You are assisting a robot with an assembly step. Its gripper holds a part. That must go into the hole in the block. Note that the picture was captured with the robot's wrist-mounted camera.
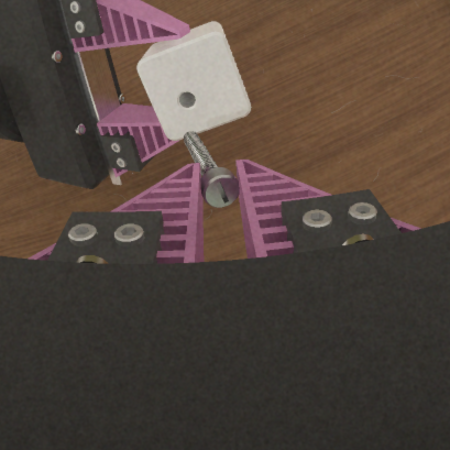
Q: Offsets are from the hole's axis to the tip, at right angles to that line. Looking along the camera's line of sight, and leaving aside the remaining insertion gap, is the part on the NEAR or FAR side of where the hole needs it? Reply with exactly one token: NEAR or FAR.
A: FAR
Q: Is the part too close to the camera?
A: No.
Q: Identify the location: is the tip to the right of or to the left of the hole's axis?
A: right
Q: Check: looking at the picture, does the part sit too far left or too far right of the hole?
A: Too far right
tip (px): (190, 137)
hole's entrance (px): (187, 100)
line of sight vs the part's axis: 26 deg
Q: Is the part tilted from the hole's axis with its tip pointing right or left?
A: left
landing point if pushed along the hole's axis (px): (191, 130)
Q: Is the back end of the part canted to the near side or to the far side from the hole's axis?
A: near side
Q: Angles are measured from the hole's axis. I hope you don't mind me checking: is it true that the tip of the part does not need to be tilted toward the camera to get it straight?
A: No
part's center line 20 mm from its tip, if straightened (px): (188, 165)
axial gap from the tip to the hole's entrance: 6 mm
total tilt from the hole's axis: 14 deg
